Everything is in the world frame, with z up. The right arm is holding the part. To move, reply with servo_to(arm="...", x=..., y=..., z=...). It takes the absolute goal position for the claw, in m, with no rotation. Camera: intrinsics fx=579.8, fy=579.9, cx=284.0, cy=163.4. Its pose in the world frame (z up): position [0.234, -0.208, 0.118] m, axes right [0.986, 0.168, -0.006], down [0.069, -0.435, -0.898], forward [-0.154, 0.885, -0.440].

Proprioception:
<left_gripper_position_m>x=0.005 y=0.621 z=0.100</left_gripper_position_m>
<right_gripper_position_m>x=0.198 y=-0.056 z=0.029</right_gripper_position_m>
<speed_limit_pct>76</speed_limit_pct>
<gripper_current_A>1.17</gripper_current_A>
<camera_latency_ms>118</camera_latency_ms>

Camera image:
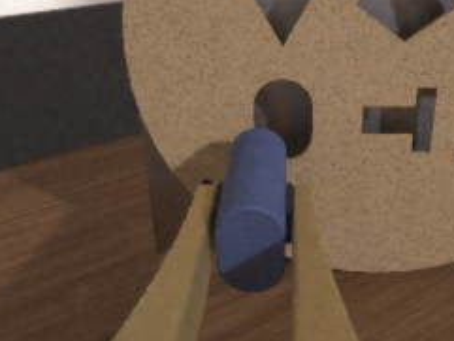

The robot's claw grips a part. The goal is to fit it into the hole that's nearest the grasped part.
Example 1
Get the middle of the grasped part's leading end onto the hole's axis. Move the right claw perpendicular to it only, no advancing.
servo_to(arm="right", x=0.206, y=-0.055, z=0.040)
